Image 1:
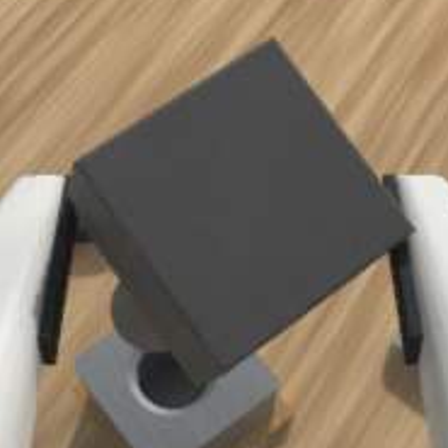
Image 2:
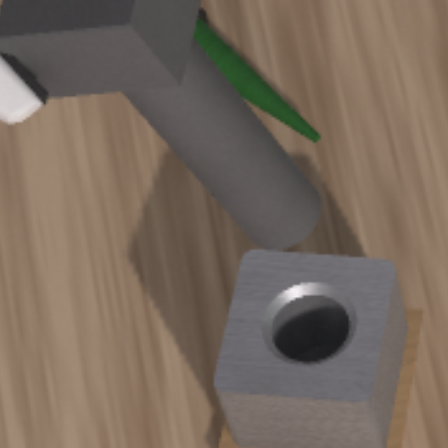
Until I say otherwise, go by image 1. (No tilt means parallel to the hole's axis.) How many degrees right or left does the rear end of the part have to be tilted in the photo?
9° left.
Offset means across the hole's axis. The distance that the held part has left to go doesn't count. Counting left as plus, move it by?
-1.0 mm
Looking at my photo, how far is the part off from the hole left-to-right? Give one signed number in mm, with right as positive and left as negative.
-1.0 mm
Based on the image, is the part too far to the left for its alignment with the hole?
Yes
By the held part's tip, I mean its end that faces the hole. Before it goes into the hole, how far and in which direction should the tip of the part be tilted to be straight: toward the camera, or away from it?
14° toward the camera
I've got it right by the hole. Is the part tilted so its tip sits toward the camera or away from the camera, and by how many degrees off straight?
Tip away from the camera, 14°
